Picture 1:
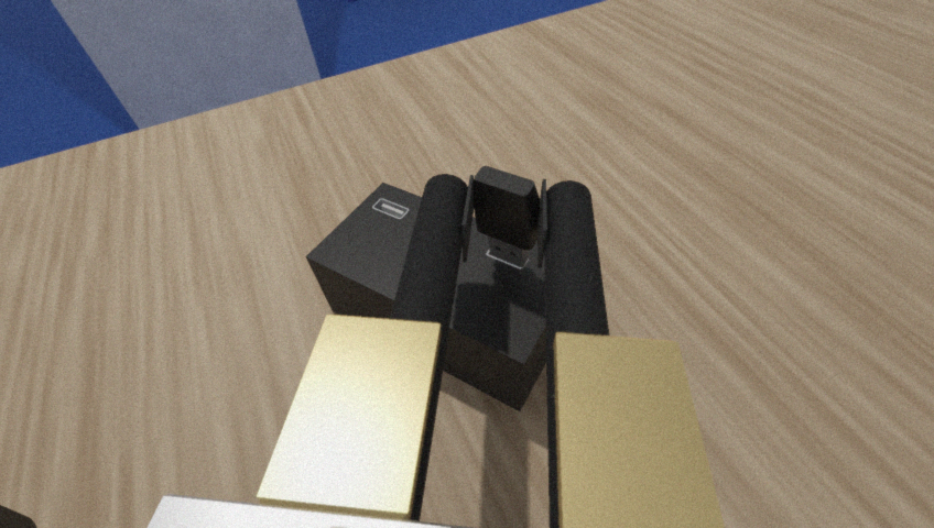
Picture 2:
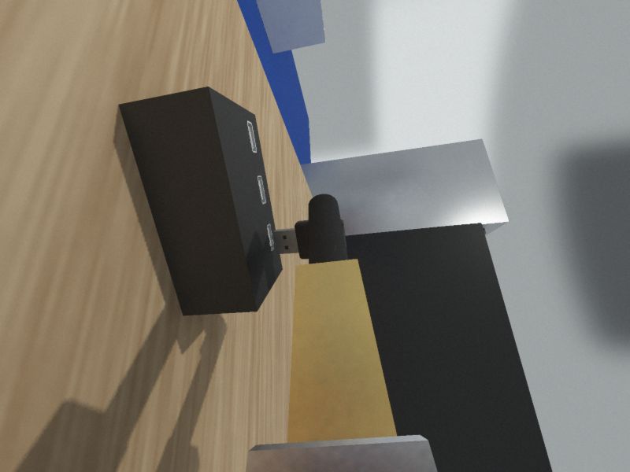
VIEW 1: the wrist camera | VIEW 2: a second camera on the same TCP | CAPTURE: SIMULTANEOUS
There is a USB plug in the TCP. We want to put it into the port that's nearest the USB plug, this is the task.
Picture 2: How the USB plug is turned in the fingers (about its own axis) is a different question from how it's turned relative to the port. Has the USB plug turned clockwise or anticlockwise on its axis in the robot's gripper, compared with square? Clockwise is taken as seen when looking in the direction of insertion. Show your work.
Across its tip, its midline runs from (274, 230) to (278, 252)
Square in the fingers, that would run from (272, 232) to (280, 250)
So it's rolled about 24° clockwise
So: clockwise
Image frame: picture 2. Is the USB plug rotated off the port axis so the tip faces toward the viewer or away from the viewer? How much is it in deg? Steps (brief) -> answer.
If it were straight, the USB plug would be seen about 73° from end-on
It's seen about 67° from end-on
Its back end leans 73 - 67 = 6° toward the viewer, so its tip points away from the viewer
So: away, 6°
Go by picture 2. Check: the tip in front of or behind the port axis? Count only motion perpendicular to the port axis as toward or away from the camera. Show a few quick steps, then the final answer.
Picture 2: tip at (276, 241), port at (270, 237)
Picture 1: tip at (509, 256), port at (507, 255)
Let g be the gap along the axis, d the offset away from picture 2's camera, and s the offset downward in picture 2
s ≈ 2.7 mm
In picture 2 it looks 2.8 mm out along the axis: 0.95 g + 0.32 d = 2.8
In picture 1 it looks 0.5 mm across the axis (right is positive): 0.66 d + 0.75 s = 0.5
Solving: g = 3.7 mm, d = -2.3 mm
So: in front
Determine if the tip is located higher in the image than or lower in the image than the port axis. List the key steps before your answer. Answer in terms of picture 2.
Tip at (276, 241), port at (270, 237)
Gap along the axis ≈ 3.6 mm
Pushed straight in, it lands at (269, 242)
Its miss has a component of 5.2 px toward the bottom of the picture
Scale that way ≈ 1.93 px/mm
Offset = 5.2 / 1.93 = 2.7 mm
So: lower
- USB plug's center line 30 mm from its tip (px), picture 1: (504, 192)
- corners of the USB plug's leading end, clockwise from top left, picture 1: (496, 245), (529, 257), (522, 268), (489, 255)
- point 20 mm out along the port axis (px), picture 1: (508, 212)
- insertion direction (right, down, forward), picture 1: [0.05, 0.64, 0.77]
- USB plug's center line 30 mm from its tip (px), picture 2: (334, 237)
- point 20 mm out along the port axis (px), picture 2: (308, 233)
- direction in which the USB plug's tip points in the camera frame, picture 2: [-0.97, 0.08, 0.24]
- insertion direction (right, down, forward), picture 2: [-0.99, 0.10, 0.14]
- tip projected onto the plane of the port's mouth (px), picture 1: (509, 263)
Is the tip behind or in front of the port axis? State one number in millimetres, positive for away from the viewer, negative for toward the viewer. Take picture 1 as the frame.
-3.4
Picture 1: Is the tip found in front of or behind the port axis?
in front
